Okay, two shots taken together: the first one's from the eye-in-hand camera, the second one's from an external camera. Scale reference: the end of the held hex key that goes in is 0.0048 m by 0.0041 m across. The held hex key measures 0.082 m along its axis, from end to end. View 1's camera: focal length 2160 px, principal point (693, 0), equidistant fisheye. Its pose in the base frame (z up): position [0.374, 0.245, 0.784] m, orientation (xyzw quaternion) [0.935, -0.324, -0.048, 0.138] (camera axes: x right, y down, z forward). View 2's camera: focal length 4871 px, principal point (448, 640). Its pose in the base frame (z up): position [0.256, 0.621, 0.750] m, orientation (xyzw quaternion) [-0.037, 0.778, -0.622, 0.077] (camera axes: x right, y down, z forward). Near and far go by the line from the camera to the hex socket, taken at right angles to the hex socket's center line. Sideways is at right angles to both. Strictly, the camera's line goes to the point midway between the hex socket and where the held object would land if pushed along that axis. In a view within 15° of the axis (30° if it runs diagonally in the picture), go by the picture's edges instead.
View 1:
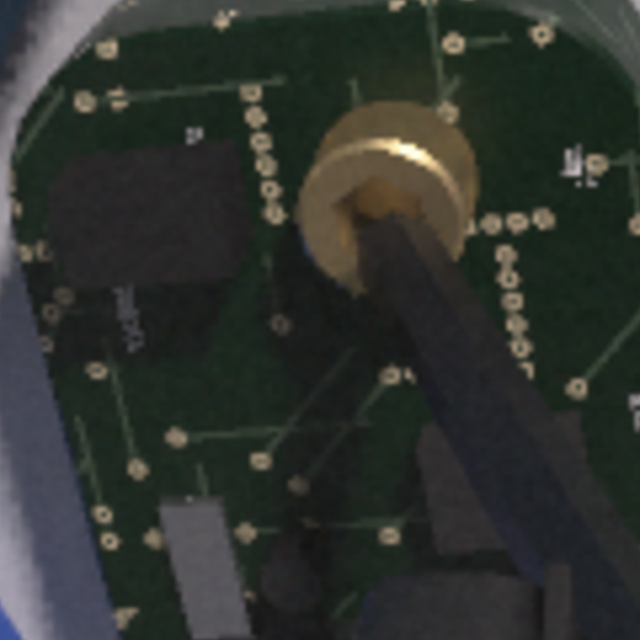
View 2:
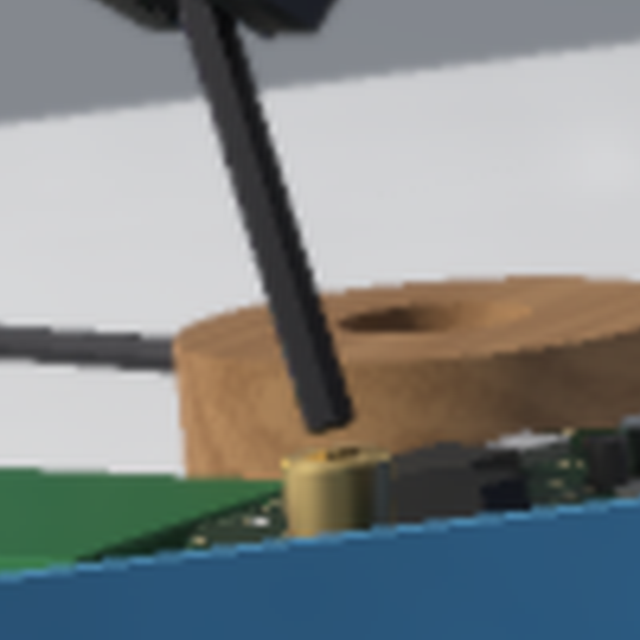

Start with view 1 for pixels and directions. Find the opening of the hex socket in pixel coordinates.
(380, 223)
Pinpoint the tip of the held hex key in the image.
(393, 248)
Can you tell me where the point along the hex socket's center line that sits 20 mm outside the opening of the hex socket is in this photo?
(322, 392)
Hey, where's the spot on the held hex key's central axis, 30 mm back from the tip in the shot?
(565, 538)
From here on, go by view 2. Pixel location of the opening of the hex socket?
(336, 454)
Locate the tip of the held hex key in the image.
(332, 429)
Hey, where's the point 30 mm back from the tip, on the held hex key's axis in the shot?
(231, 95)
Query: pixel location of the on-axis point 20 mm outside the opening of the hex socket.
(317, 221)
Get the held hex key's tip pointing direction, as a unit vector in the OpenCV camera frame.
[0.29, 0.95, -0.08]
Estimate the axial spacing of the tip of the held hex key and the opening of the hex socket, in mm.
2.0 mm
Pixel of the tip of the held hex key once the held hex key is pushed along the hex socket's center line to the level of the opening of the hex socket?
(334, 452)
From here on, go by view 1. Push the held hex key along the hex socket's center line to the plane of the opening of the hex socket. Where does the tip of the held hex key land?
(398, 233)
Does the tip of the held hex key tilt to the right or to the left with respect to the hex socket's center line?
Left
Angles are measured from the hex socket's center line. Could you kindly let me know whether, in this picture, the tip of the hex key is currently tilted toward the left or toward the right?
The tip is tilted toward the left.
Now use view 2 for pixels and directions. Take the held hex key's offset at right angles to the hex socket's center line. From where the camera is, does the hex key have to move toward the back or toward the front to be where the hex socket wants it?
front
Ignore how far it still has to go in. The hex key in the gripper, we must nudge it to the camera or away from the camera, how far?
To the camera, 1.1 mm.
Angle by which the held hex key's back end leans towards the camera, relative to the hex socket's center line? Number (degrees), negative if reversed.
-17
